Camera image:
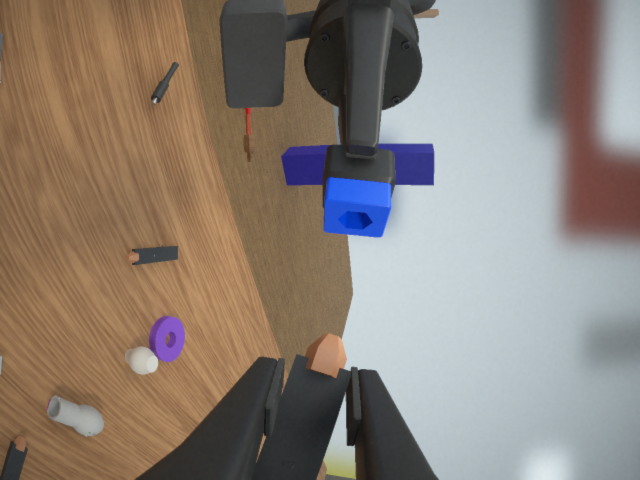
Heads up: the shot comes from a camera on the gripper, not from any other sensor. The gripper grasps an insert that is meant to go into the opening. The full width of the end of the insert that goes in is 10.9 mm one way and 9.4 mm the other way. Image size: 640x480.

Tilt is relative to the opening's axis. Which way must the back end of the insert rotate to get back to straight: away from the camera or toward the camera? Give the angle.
Away from the camera, 2°
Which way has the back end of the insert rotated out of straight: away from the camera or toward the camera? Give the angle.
Toward the camera, 2°
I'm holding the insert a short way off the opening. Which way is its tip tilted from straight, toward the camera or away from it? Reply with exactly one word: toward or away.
away
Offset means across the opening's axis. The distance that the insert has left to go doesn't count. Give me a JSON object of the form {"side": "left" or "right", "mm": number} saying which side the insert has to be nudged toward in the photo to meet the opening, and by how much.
{"side": "right", "mm": 3.6}
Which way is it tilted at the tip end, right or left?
right
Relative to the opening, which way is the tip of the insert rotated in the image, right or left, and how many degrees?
Right, 11 degrees
